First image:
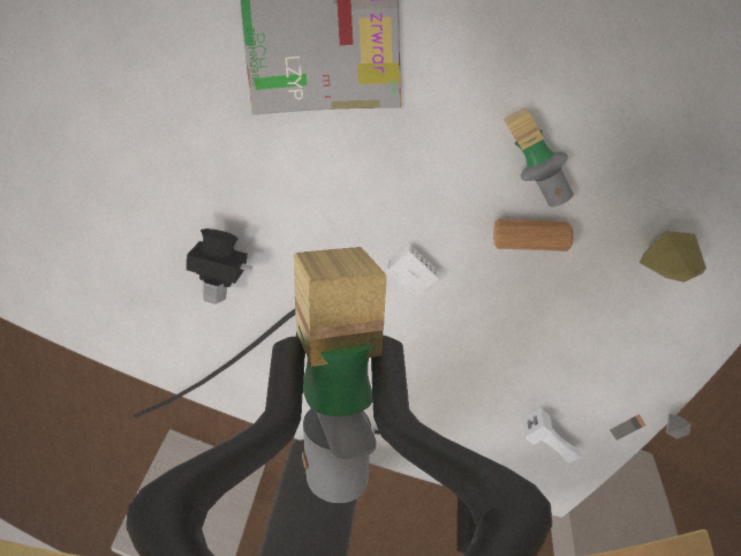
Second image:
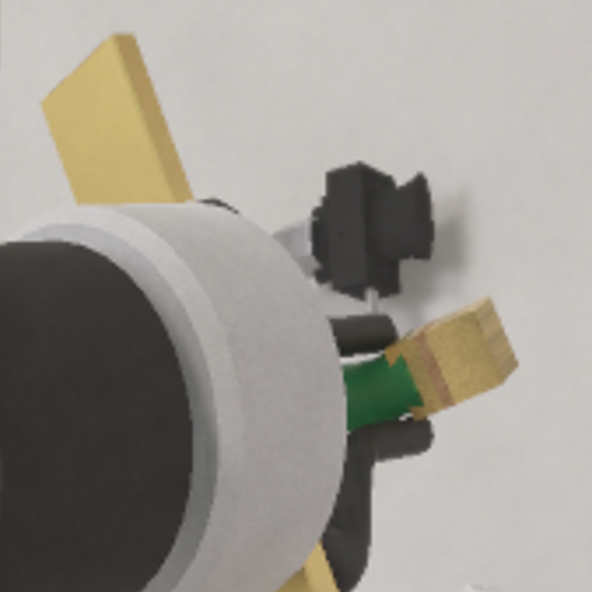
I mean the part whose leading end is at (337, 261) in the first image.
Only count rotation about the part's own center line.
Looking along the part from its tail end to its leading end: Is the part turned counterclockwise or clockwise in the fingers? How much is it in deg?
17 degrees clockwise

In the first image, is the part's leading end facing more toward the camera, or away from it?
toward

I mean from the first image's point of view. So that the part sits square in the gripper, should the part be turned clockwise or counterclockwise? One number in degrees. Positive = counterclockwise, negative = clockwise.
-17
